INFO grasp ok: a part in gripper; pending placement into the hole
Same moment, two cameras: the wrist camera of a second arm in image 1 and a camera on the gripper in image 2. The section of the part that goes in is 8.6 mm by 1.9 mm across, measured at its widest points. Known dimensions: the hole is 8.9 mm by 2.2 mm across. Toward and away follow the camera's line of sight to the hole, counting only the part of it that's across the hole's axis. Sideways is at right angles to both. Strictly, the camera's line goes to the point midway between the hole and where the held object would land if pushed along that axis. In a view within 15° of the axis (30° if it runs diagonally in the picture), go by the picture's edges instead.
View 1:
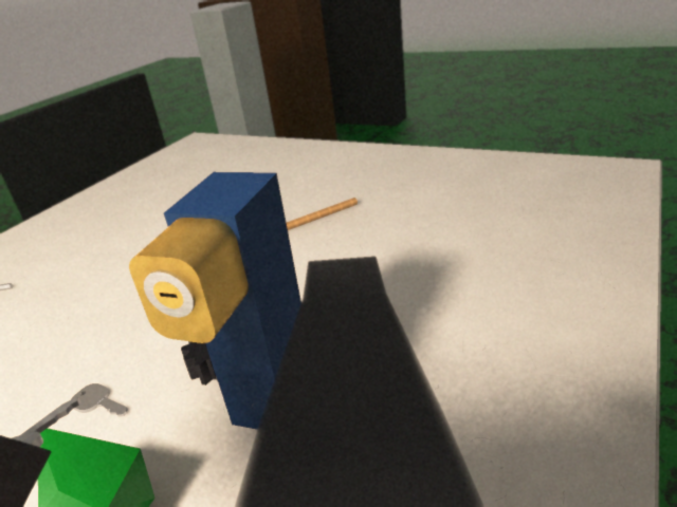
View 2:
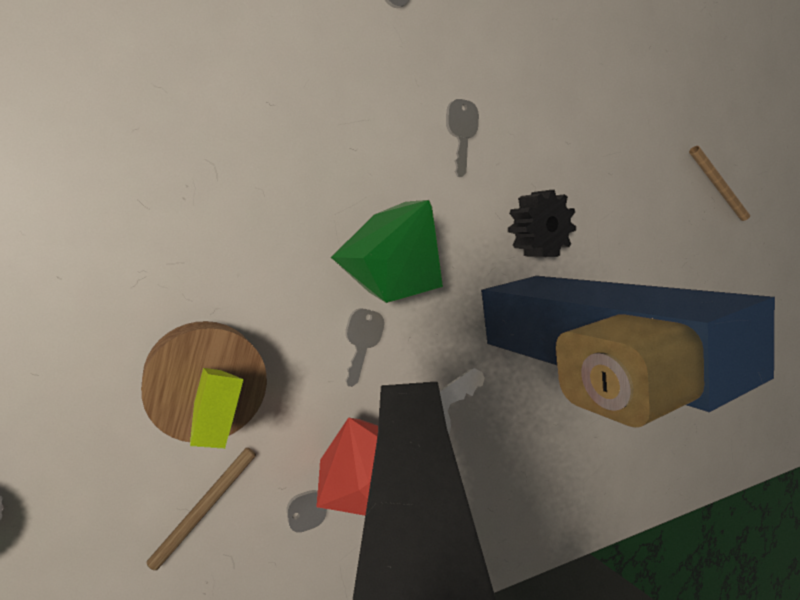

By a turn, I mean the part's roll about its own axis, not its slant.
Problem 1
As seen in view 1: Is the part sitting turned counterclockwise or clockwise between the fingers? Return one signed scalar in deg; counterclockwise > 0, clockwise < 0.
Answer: 27.7
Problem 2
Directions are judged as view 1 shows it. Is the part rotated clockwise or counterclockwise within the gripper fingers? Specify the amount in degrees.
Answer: 27.7° counterclockwise
